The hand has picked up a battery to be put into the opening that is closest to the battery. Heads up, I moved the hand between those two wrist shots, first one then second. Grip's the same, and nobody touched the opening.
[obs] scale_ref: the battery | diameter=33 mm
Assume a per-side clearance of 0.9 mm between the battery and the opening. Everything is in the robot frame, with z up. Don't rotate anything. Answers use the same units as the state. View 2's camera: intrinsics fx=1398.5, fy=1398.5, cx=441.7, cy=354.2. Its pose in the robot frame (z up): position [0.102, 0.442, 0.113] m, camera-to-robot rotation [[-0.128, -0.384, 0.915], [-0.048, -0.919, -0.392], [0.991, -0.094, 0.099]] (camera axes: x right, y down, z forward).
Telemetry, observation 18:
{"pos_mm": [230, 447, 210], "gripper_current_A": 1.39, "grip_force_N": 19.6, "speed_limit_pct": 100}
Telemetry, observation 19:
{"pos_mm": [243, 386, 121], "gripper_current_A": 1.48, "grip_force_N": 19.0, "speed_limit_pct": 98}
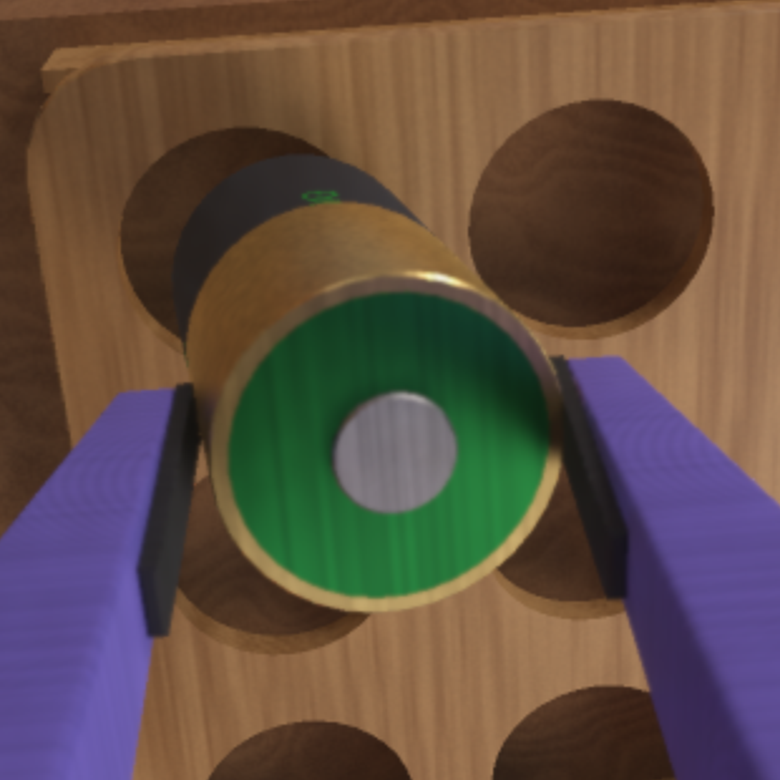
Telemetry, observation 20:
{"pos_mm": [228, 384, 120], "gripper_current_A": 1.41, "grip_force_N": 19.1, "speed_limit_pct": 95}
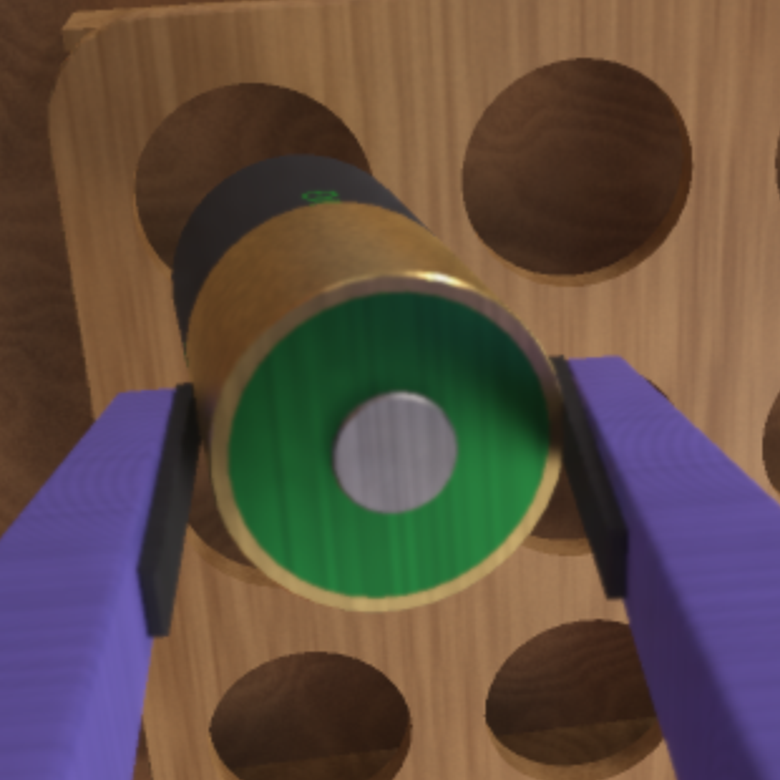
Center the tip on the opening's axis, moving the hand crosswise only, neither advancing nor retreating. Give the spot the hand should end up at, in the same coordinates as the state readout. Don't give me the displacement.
[228, 388, 115]
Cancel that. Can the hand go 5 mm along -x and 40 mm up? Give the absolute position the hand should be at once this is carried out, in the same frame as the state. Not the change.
[223, 384, 160]
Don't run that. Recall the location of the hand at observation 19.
[243, 386, 121]
